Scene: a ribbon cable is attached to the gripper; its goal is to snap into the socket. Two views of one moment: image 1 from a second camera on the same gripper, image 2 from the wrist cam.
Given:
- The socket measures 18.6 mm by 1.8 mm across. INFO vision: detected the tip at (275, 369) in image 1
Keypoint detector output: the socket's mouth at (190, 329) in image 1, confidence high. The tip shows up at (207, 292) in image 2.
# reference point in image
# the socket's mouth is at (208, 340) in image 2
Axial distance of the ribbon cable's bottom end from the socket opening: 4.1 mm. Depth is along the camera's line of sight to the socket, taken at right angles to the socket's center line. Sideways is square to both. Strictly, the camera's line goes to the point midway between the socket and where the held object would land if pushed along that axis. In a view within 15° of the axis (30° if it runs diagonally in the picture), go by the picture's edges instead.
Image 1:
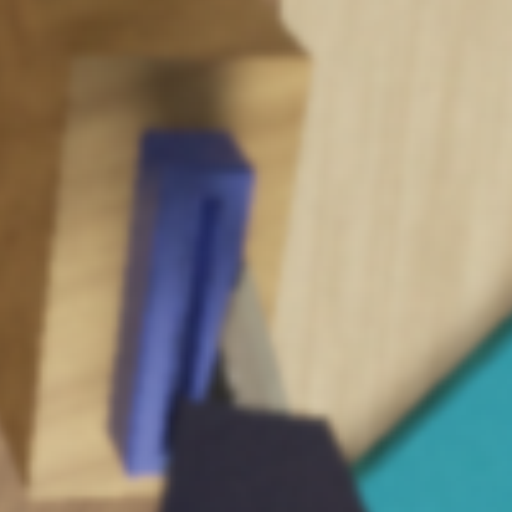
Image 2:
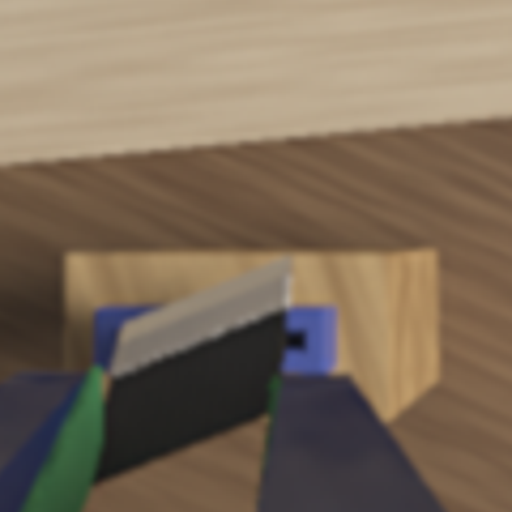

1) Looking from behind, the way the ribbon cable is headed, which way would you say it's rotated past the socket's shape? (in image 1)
Counterclockwise.
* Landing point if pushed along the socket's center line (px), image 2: (218, 290)
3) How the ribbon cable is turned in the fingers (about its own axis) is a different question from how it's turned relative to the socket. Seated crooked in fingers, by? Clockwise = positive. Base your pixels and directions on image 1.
-25°
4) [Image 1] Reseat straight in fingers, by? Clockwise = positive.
+25°
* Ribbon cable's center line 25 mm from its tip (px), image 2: (182, 434)
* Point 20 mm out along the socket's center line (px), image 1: (282, 487)
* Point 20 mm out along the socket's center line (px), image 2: (150, 356)
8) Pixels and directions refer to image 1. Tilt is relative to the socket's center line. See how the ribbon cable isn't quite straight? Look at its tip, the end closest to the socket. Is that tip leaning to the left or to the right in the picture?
Right
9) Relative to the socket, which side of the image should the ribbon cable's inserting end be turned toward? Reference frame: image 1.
Left
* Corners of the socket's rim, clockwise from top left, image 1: (194, 200), (221, 200), (186, 450), (161, 451)
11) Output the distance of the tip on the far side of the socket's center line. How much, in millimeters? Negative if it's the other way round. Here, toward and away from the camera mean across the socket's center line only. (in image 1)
3.5
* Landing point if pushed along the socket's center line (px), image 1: (257, 340)
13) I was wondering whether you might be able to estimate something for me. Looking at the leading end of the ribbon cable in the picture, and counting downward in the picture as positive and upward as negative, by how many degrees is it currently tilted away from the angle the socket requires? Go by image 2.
-24°
